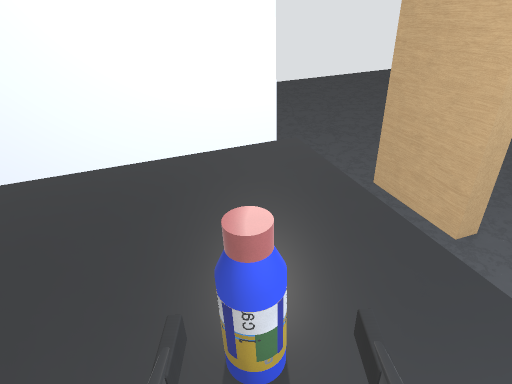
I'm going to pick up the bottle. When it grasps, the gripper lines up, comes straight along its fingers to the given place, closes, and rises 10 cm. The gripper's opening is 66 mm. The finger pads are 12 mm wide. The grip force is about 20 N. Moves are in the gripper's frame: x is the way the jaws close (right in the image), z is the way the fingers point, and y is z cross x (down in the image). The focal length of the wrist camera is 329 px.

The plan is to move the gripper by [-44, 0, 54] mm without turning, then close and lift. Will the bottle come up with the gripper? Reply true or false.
false

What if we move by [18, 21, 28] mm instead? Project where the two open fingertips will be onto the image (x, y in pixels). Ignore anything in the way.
[238, 306] and [372, 301]

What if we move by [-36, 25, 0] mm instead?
[110, 368] and [264, 363]

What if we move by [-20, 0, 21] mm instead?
[148, 288] and [297, 283]

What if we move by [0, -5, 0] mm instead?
[183, 318] and [356, 312]
